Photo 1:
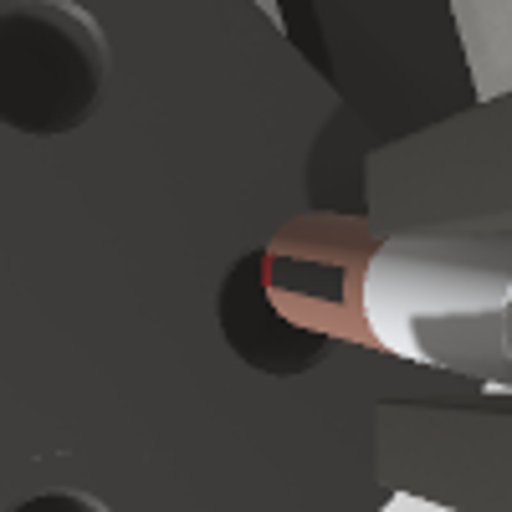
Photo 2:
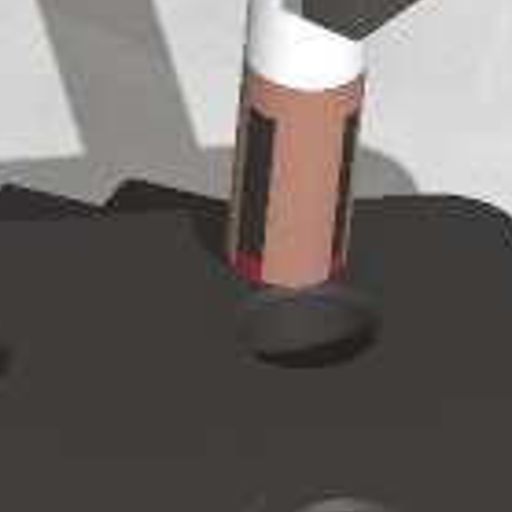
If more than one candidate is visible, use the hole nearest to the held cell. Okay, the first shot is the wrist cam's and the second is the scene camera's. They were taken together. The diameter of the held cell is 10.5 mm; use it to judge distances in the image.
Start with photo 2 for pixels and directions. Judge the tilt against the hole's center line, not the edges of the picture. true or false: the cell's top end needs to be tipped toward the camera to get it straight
false
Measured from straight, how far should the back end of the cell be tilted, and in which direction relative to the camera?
4°, away from the camera
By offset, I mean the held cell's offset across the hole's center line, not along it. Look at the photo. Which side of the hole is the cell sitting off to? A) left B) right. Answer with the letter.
A
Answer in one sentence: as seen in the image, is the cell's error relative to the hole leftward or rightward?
Its error is leftward.
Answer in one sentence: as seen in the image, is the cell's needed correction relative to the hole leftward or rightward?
Its needed correction is rightward.
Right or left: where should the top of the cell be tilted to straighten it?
left
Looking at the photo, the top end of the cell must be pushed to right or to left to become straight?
left
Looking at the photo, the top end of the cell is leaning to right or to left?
right
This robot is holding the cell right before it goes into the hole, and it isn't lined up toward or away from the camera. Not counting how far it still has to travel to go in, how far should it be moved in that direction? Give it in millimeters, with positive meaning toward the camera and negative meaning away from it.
+3 mm
